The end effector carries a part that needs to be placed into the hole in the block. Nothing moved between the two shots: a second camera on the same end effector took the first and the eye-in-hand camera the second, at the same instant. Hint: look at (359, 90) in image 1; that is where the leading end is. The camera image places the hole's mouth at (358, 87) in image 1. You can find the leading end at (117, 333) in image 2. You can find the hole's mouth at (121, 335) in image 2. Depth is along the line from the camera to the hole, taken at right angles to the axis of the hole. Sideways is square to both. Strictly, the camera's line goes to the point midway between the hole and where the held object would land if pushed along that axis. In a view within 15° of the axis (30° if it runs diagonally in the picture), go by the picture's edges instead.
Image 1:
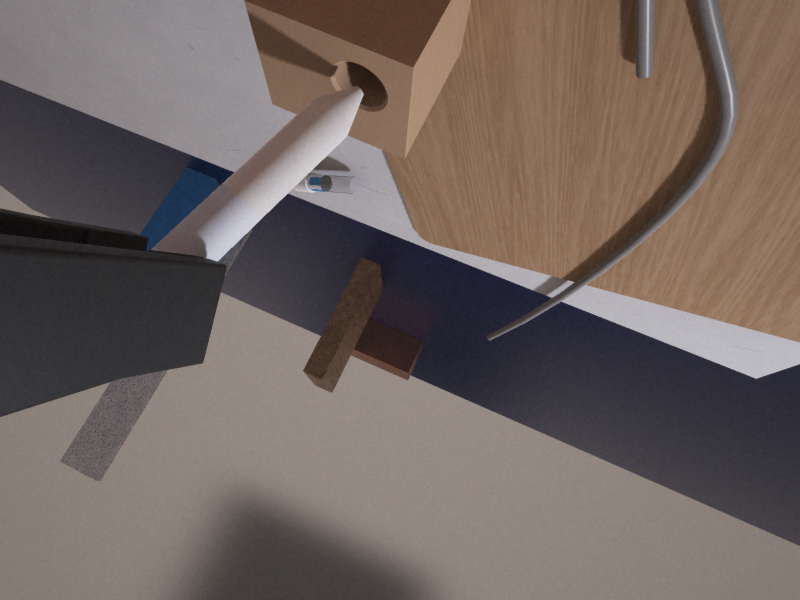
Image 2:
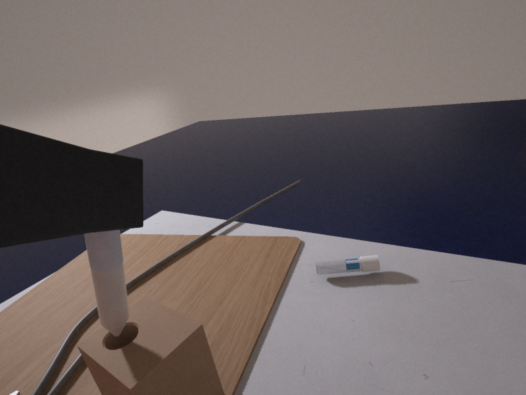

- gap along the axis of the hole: 2 mm
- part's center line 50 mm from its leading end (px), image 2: (104, 245)
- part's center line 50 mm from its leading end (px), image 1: (216, 226)
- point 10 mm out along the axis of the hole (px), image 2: (113, 318)
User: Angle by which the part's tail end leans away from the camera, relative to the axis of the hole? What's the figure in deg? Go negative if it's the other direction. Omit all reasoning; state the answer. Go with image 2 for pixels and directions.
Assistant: -15.4
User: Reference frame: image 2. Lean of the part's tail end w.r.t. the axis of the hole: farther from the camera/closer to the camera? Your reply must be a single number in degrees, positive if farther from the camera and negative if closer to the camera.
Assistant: -15.4
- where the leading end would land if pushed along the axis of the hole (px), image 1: (361, 86)
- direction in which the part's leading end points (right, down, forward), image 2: [-0.11, 0.86, 0.49]
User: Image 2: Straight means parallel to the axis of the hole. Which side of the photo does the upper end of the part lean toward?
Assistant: The right.
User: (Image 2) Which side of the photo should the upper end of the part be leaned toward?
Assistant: The left.
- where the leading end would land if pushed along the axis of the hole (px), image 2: (118, 336)
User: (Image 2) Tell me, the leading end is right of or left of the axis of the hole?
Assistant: left
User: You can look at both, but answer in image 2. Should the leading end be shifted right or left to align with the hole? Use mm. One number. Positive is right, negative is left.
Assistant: 1
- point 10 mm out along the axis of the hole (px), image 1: (341, 116)
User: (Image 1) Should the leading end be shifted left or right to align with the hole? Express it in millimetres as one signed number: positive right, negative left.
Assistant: 0
